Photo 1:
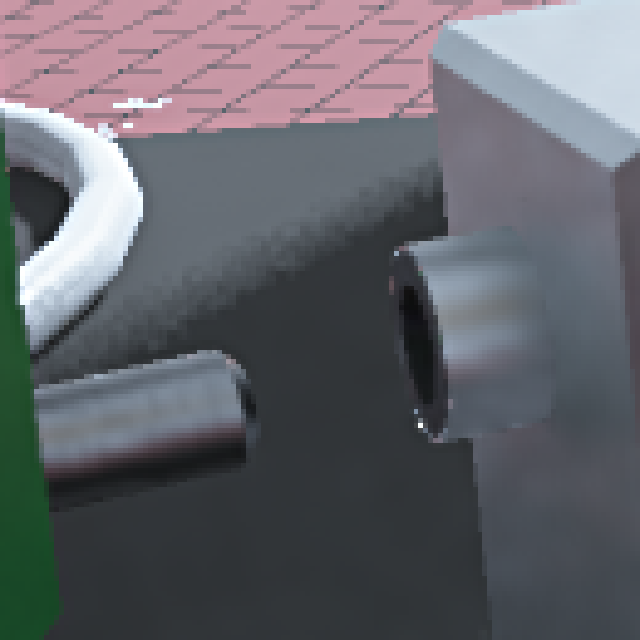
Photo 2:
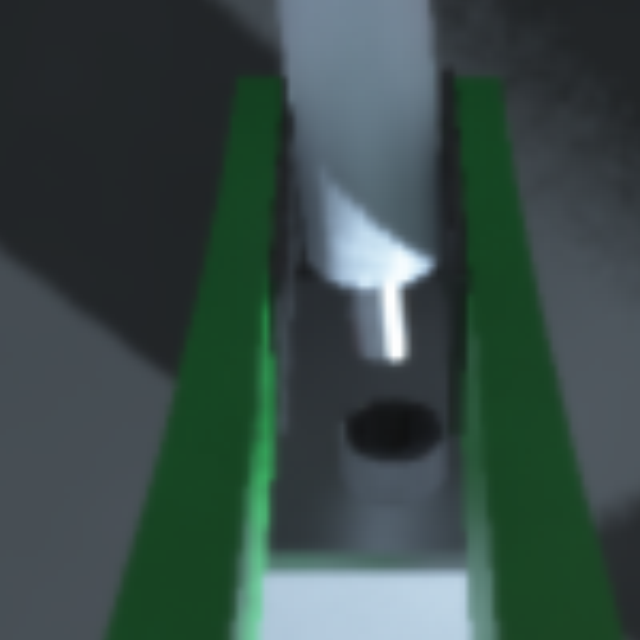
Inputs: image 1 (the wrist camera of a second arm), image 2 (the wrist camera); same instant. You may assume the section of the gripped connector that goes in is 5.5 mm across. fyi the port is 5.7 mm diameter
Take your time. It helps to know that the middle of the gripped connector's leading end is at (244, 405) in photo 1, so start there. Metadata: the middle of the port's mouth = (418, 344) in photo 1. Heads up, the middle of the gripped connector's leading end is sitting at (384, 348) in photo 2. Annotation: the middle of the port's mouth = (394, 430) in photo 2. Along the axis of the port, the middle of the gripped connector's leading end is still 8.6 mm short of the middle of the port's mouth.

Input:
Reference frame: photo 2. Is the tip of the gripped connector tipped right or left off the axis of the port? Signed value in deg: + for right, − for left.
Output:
4

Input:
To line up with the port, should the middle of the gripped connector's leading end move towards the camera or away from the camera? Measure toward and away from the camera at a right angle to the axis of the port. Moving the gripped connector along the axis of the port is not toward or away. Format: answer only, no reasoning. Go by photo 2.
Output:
towards

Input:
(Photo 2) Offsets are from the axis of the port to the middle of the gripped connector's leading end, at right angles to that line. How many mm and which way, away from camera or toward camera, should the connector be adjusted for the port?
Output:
1.0 mm toward the camera.

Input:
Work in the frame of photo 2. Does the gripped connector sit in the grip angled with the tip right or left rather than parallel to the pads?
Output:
right
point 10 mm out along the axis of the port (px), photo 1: (207, 385)
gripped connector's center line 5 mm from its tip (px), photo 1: (137, 429)
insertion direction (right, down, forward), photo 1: [0.94, -0.17, 0.30]
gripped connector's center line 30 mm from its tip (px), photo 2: (358, 50)
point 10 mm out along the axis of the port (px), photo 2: (395, 342)
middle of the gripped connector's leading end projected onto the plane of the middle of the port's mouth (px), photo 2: (383, 423)
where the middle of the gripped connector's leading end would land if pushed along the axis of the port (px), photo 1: (426, 369)
